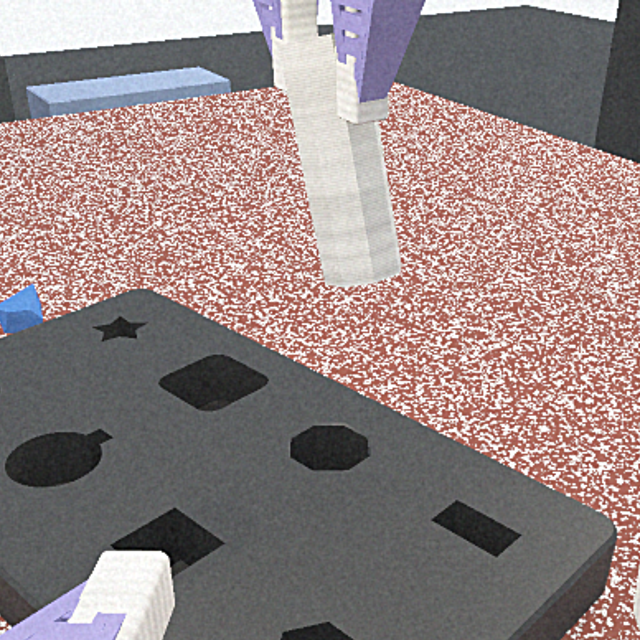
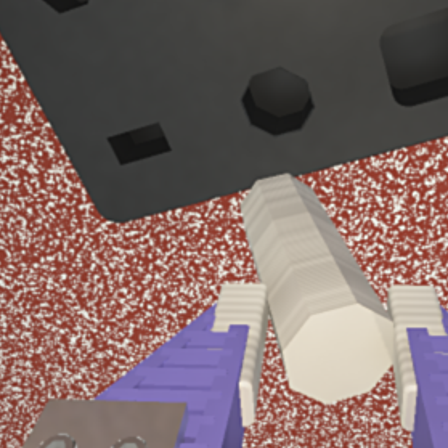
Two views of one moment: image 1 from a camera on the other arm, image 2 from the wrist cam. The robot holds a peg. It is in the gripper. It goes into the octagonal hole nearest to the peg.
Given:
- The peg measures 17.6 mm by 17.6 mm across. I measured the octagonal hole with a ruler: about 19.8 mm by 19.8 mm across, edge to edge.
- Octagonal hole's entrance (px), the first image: [329, 445]
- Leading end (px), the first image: [363, 274]
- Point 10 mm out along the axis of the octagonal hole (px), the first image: [329, 413]
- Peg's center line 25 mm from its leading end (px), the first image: [344, 168]
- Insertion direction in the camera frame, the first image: [-0.01, 0.85, 0.53]
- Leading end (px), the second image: [278, 210]
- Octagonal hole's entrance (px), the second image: [277, 103]
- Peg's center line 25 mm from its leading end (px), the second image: [301, 263]
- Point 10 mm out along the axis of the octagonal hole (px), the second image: [274, 116]
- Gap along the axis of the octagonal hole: 43.9 mm
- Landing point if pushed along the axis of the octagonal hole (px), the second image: [288, 136]
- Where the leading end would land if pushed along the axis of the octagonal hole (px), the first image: [359, 428]
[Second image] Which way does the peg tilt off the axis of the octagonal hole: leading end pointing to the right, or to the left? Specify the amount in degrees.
13° left
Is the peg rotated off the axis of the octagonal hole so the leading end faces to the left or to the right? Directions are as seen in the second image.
Left
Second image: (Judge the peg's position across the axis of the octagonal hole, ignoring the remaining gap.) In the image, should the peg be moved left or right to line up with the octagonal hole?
Left
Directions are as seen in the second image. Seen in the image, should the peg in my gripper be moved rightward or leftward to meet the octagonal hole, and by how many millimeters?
Leftward, 4.8 mm
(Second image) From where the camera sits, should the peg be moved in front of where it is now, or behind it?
in front
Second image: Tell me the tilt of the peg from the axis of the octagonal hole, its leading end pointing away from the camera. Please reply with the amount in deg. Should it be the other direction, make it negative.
+7
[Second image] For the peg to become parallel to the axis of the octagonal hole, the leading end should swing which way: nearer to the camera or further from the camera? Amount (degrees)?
7° nearer
